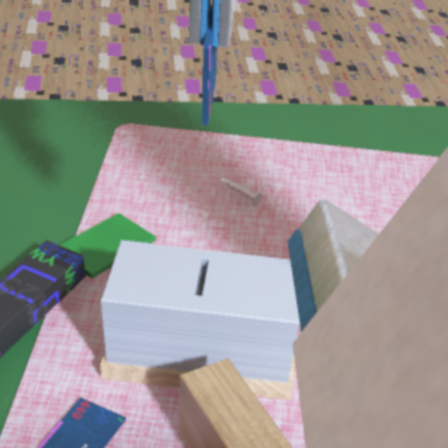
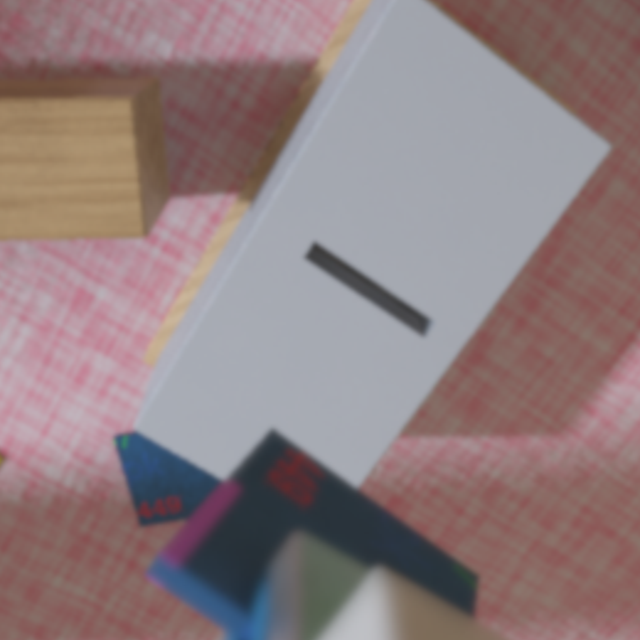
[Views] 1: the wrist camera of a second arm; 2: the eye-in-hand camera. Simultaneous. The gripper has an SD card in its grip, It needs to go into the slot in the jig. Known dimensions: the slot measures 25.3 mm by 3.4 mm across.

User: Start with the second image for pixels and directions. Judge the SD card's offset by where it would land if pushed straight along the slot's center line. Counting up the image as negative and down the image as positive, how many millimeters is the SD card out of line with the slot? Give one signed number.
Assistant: -3 mm

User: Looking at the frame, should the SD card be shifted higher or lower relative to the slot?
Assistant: Lower

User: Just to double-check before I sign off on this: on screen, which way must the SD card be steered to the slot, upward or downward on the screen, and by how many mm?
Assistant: Downward, 3 mm

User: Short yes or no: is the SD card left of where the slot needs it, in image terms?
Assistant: Yes

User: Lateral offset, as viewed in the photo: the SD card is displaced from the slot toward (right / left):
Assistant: Left

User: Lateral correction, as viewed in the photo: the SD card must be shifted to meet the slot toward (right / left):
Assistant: Right

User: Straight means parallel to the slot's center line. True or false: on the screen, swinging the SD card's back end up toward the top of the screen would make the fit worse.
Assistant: True

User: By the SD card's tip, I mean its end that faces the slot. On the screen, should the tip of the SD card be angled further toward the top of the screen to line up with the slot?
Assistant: Yes

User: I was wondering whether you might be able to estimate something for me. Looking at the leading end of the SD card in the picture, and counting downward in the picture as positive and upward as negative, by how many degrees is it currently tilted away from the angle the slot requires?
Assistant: +7°

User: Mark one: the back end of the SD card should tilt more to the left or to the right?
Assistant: right

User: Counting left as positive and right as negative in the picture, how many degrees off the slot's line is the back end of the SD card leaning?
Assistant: 12°

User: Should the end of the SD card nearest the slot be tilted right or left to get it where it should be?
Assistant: left
